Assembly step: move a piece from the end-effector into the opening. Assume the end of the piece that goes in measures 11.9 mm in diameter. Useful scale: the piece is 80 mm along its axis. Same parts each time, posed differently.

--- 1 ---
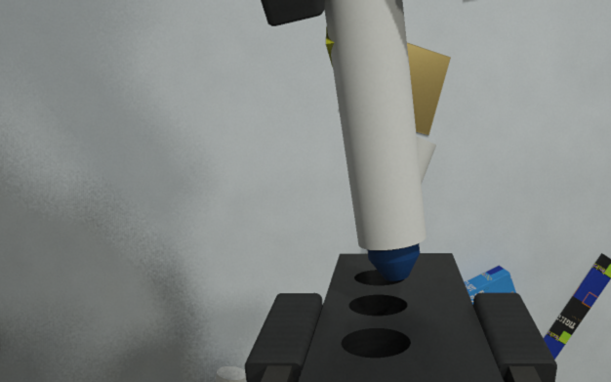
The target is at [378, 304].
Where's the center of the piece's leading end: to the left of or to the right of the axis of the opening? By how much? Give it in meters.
0.004 m right
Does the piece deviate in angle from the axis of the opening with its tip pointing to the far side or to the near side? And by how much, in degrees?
0°
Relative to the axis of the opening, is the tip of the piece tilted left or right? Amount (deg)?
7° right
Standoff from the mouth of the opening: 0.006 m

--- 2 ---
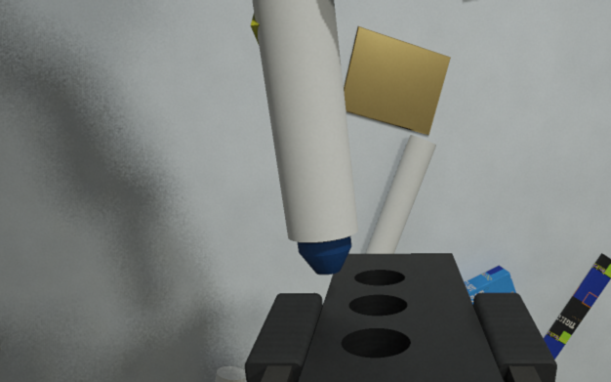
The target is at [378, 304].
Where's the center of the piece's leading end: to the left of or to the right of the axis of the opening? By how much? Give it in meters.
0.011 m left
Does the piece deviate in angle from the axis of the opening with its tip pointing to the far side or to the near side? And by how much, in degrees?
1° to the near side
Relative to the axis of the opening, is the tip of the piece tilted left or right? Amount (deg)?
5° right
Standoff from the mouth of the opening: 0.008 m

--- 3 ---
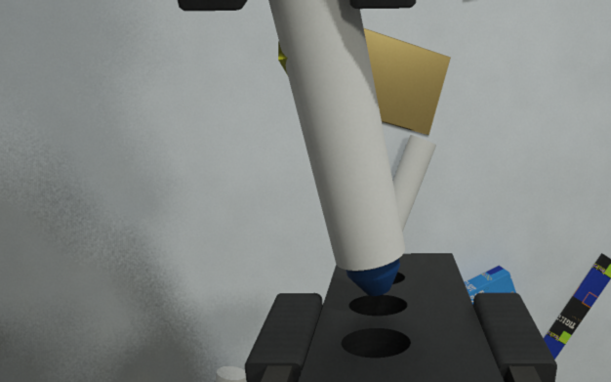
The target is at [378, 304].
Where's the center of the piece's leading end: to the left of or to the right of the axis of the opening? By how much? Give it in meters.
0.000 m
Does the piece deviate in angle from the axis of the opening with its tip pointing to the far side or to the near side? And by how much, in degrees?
7° to the far side
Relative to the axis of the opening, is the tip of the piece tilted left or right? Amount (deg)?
11° right
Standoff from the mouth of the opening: 0.004 m

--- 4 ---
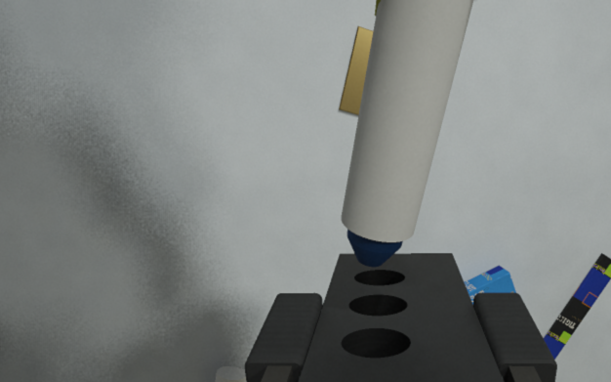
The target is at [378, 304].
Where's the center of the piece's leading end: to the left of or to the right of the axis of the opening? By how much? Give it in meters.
0.002 m left
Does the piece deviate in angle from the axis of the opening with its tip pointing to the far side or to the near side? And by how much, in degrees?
13° to the far side
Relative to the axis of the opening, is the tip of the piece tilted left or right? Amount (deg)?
12° left
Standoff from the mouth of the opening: 0.012 m

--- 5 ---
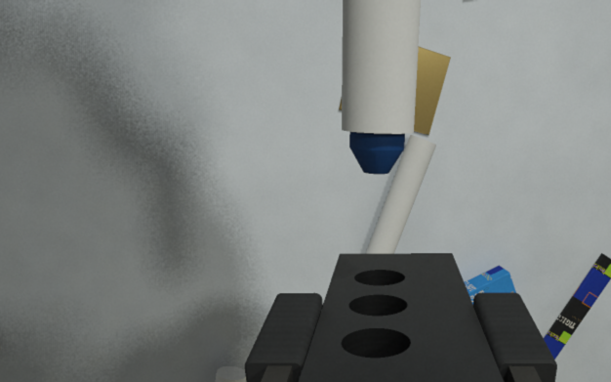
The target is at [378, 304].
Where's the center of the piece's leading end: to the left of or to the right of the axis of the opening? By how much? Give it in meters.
0.000 m
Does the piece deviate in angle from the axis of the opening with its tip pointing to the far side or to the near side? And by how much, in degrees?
0°
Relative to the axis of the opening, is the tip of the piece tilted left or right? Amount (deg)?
2° left
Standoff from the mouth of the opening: 0.029 m
